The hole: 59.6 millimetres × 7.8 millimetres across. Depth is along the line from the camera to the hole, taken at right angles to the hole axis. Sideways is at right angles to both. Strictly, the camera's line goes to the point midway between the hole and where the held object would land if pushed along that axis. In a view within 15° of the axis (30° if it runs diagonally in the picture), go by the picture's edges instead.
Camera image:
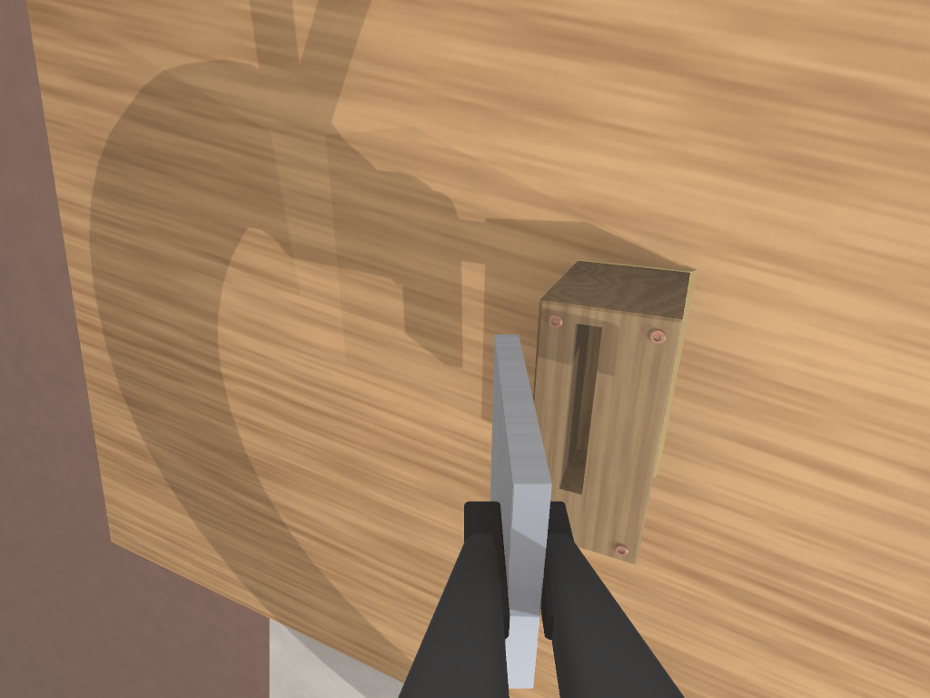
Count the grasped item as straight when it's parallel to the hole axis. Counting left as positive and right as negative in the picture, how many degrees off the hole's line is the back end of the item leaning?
-22.7°
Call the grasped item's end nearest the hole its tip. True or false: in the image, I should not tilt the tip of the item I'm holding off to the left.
True
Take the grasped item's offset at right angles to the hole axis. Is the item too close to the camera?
No.
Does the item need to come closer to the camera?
Yes.
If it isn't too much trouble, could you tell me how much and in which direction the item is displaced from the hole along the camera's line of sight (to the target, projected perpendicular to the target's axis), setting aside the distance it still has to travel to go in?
9.7 mm away from the camera
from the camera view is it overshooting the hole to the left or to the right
to the left
